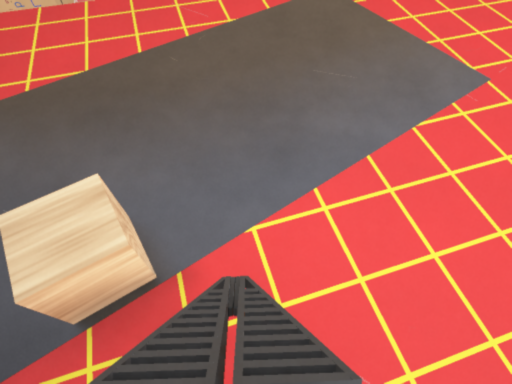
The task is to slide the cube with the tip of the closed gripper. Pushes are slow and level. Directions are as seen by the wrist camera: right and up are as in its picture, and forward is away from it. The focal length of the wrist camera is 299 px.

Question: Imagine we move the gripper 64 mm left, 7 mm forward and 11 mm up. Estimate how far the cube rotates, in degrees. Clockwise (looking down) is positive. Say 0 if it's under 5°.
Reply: 0

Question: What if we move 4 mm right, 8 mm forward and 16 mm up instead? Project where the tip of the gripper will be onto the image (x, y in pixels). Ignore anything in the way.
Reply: [243, 247]

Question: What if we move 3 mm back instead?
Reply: [235, 281]

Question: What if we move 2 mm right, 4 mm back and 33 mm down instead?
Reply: [238, 347]

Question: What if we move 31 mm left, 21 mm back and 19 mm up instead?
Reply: [164, 250]
